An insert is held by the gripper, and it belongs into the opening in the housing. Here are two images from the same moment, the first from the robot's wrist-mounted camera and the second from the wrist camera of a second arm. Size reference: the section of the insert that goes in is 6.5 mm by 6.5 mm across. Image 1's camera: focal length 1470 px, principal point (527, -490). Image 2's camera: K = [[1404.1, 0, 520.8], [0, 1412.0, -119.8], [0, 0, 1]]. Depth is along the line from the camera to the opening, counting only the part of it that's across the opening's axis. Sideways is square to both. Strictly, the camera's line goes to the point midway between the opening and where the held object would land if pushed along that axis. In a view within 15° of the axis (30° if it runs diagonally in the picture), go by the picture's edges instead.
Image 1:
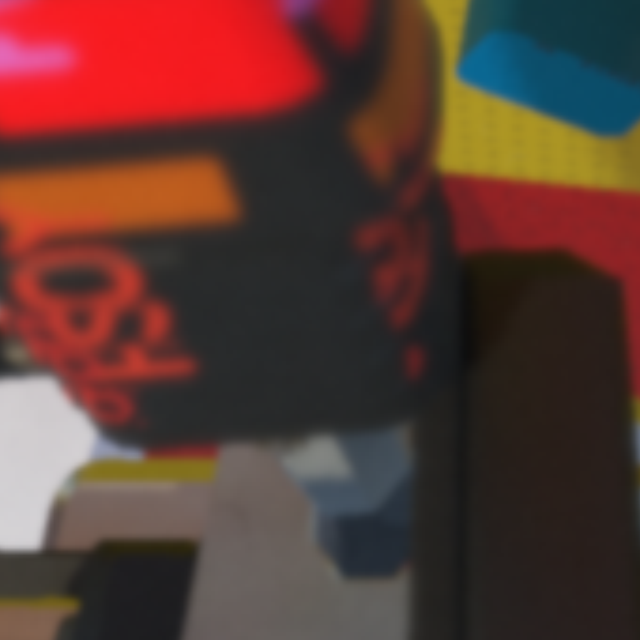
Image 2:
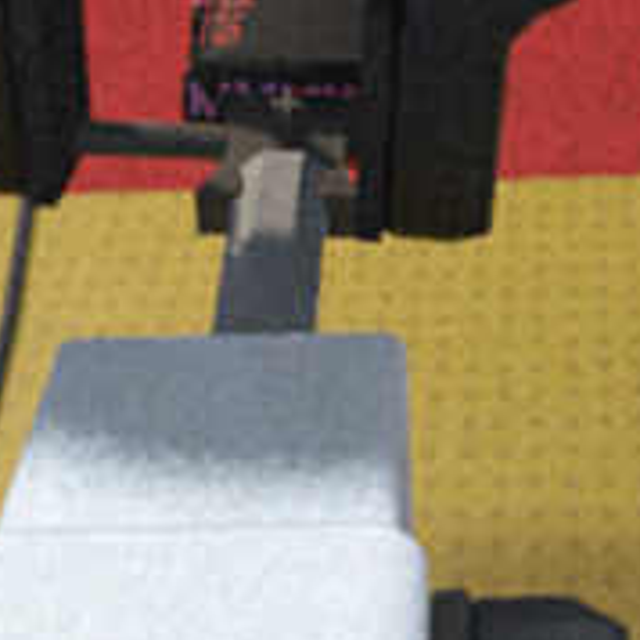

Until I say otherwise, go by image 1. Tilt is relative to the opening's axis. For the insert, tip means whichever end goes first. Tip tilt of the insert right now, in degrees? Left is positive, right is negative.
-4°
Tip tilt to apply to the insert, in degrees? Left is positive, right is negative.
+4°
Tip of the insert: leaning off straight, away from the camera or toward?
Away
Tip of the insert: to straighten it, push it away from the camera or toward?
Toward
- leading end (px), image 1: (353, 445)
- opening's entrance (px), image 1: (373, 509)
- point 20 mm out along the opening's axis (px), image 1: (318, 338)
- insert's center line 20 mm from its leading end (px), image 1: (278, 309)
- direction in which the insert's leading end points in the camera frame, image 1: [0.09, 0.74, 0.67]
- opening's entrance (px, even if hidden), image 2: (244, 457)
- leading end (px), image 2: (262, 351)
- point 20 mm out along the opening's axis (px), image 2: (283, 226)
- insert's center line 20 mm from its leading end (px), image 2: (290, 127)
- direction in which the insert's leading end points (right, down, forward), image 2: [0.04, 0.57, -0.82]
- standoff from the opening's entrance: 0.008 m
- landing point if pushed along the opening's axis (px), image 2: (244, 457)
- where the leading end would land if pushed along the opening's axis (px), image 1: (373, 510)
